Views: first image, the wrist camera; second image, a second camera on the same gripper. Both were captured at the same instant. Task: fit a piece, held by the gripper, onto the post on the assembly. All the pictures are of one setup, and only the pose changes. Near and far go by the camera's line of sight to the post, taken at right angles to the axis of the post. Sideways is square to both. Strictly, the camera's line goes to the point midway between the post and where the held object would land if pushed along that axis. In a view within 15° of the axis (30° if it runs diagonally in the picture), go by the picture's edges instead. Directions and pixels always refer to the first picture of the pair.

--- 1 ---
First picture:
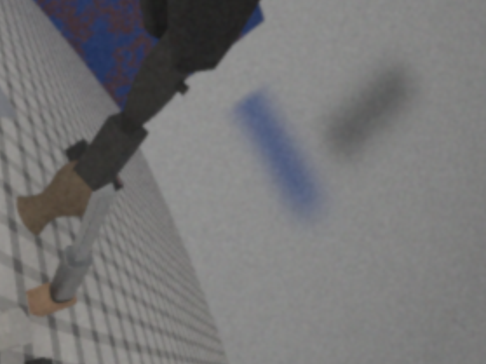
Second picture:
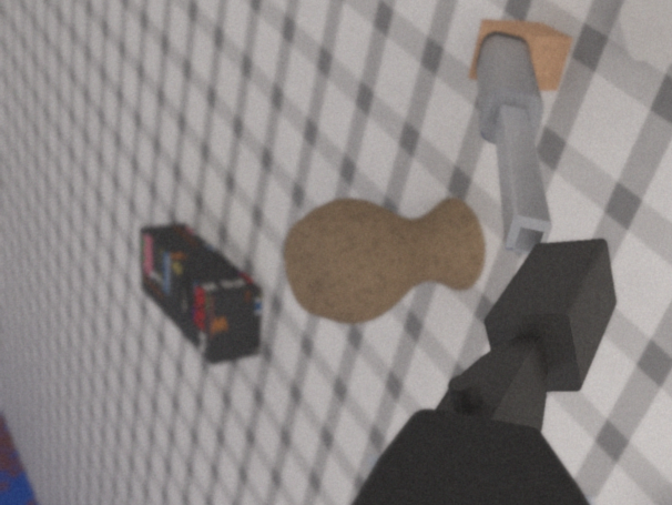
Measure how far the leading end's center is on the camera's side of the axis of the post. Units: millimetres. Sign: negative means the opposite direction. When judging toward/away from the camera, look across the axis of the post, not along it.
+3.7
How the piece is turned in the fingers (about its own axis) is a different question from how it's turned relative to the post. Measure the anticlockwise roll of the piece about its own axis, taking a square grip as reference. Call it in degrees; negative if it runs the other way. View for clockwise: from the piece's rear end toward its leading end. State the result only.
+27
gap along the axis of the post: 8.1 mm

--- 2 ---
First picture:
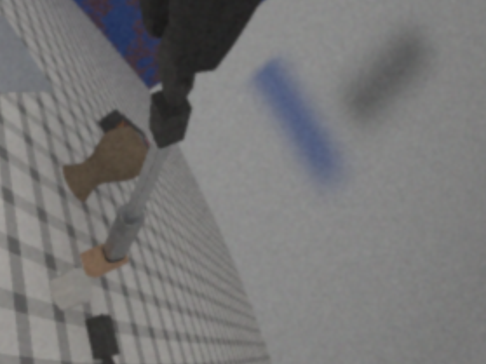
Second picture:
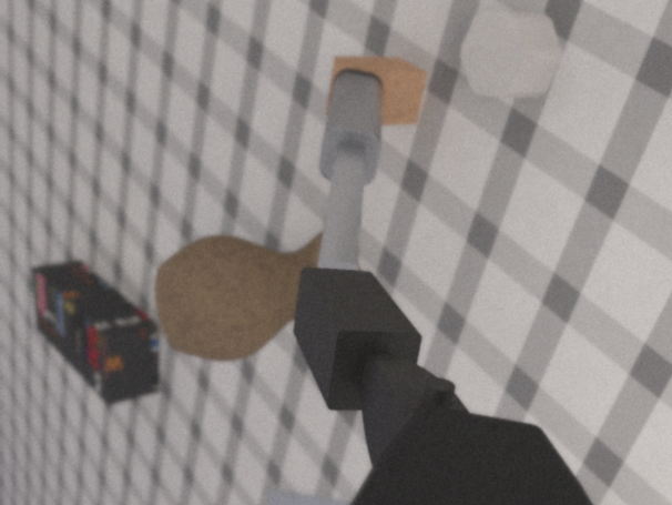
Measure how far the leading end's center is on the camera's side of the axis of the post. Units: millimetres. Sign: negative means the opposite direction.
-0.1
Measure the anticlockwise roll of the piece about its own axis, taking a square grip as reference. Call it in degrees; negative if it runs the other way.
-2
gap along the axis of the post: 6.7 mm
